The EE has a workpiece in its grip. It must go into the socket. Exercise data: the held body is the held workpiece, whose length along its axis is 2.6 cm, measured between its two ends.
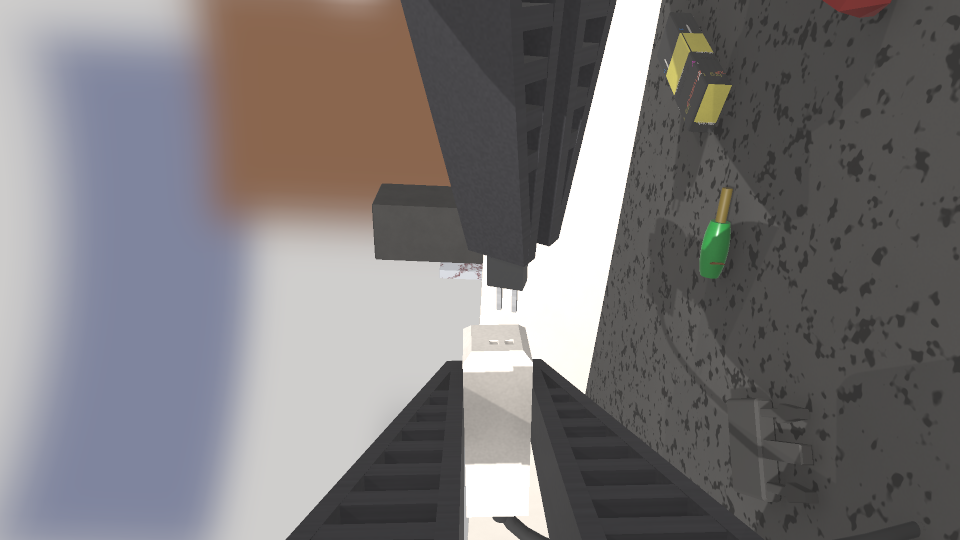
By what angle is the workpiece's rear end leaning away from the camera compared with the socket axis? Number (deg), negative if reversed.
-8.1
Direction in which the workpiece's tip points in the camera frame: [0.01, 0.87, 0.50]
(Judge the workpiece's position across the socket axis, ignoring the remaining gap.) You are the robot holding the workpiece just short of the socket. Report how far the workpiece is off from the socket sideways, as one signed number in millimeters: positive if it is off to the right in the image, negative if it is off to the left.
+1.1 mm
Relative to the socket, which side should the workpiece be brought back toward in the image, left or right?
Left
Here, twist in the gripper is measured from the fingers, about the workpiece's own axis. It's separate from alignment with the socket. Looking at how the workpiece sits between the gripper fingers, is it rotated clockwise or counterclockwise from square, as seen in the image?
Counterclockwise
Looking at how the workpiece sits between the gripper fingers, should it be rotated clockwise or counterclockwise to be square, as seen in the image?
Clockwise
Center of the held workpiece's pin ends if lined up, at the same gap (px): [501, 315]
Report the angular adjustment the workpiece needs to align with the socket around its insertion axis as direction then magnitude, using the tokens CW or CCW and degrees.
CCW 18.5
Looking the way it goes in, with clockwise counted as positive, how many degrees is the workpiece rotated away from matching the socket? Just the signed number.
+18.5
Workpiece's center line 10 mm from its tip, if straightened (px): [507, 269]
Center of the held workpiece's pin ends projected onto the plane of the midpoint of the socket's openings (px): [506, 335]
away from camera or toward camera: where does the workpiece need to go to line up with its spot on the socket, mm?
toward camera, 3.1 mm
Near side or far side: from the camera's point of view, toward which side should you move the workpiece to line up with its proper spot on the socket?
Near side
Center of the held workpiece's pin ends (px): [506, 309]
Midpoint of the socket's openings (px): [501, 342]
